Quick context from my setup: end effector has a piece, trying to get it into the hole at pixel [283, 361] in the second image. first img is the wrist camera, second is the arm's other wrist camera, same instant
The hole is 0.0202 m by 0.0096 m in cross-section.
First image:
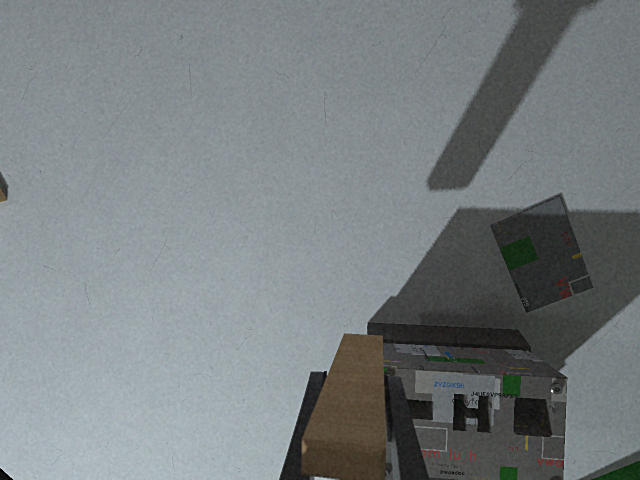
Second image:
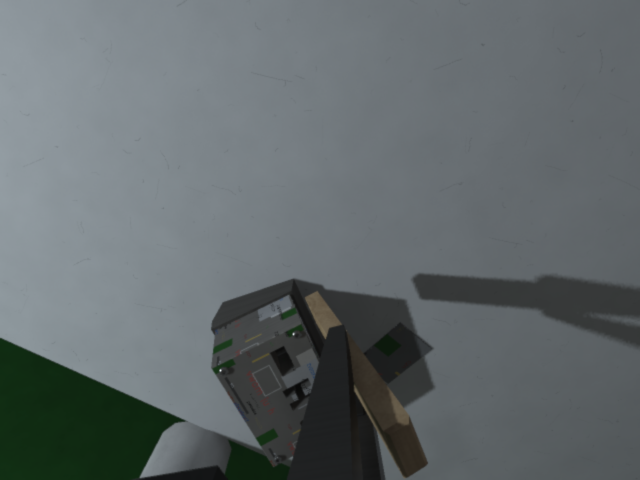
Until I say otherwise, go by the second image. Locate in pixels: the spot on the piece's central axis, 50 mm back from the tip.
(342, 347)

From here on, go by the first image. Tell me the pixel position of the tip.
(363, 342)

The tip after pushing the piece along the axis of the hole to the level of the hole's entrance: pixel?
(362, 341)

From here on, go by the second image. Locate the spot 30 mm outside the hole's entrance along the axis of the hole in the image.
(291, 395)

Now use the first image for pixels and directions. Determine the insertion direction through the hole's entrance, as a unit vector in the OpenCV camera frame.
[0.08, -0.01, 1.00]

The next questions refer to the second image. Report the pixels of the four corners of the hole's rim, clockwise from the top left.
(269, 352), (283, 345), (296, 369), (282, 376)

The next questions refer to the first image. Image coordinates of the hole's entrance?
(412, 409)

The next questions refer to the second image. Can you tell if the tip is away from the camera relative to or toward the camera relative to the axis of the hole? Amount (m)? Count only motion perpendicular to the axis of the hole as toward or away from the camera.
toward, 0.0284 m

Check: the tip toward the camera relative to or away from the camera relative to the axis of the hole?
toward

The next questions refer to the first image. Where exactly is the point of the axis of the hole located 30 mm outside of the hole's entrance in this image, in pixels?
(423, 441)

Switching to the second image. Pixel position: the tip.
(316, 306)

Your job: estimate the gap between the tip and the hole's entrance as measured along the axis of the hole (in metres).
0.0022 m

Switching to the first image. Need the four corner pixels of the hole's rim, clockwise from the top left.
(392, 398), (433, 401), (432, 420), (392, 417)

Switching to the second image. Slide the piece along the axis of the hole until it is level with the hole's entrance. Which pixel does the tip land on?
(315, 305)

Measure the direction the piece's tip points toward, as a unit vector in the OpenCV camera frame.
[-0.25, -0.17, 0.95]

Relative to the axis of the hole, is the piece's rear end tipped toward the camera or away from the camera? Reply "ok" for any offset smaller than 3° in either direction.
toward

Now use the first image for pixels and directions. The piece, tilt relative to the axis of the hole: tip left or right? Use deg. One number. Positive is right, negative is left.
3
